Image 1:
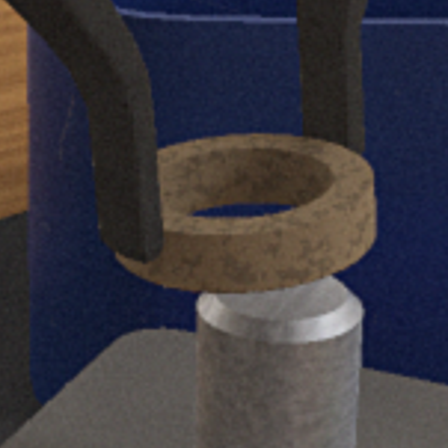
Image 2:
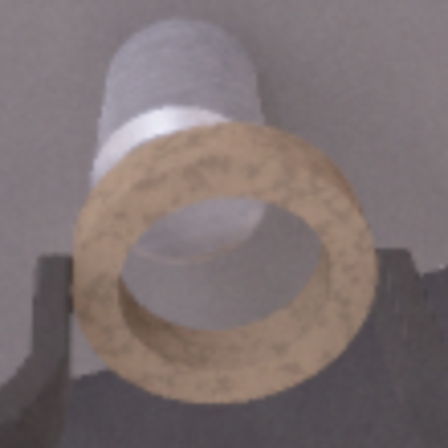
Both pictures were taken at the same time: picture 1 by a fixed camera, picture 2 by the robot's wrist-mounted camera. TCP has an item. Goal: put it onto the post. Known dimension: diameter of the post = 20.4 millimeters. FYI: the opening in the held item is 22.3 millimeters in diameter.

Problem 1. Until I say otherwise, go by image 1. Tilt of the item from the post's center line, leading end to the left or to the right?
Right

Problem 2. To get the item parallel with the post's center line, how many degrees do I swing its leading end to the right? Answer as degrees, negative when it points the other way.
-5

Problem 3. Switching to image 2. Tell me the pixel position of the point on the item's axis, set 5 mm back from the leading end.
(223, 274)

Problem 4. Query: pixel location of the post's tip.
(180, 196)

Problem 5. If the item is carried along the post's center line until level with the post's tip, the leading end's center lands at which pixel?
(218, 215)

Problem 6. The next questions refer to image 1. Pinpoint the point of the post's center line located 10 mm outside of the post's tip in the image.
(283, 216)

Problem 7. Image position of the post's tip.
(280, 291)

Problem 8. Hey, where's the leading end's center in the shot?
(244, 238)

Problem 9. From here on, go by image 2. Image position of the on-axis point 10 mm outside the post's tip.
(179, 240)

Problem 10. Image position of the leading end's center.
(219, 248)

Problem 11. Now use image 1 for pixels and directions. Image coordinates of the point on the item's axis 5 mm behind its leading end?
(242, 200)

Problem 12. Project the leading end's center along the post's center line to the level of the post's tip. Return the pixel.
(242, 296)

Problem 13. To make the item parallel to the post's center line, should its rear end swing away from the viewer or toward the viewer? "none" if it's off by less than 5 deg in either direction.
none

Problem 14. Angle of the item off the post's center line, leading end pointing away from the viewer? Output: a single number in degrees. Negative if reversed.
1

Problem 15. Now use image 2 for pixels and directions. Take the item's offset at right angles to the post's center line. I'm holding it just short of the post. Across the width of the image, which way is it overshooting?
To the right.

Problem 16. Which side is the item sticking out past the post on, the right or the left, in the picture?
right
